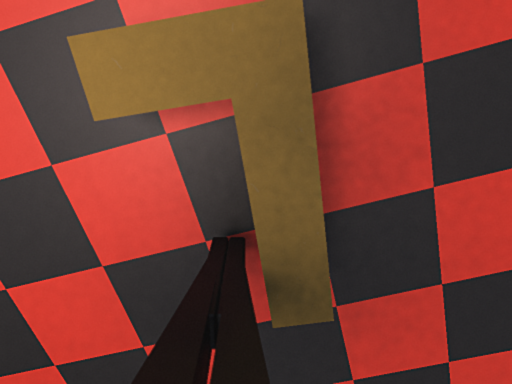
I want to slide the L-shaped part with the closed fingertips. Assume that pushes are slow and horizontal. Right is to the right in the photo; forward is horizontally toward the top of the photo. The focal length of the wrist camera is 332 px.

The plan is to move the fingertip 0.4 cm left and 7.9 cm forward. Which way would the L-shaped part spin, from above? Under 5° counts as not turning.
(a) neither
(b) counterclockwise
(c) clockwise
c

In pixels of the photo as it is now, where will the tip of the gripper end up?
(206, 1)

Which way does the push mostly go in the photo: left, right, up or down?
up

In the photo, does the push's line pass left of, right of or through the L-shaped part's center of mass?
Left of it

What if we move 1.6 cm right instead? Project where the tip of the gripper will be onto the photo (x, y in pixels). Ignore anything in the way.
(273, 250)
